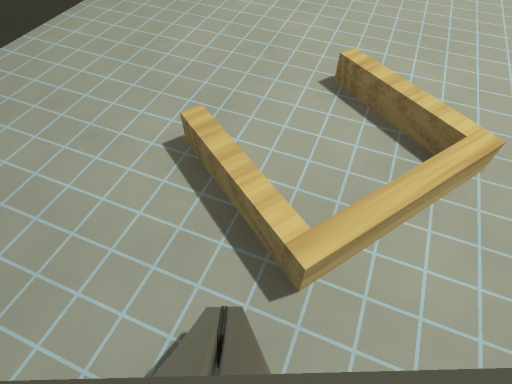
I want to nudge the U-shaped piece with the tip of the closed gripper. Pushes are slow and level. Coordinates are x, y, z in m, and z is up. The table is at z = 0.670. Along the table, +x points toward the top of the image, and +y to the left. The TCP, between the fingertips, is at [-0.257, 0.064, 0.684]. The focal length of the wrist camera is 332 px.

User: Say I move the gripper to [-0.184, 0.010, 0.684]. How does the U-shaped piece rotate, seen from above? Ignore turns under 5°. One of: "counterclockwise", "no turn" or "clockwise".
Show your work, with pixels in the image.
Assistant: The push goes from [224, 320] to [334, 181].
In the image, it goes mostly up.
The center of mass is at [352, 158].
The push's line passes through the center of mass.
Pushing up, through the center of mass, slides it with almost no turn.
Answer: no turn

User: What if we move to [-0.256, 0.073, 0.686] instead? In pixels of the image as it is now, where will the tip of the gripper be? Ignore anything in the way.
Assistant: [201, 315]

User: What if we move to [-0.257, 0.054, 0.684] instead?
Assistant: [251, 320]
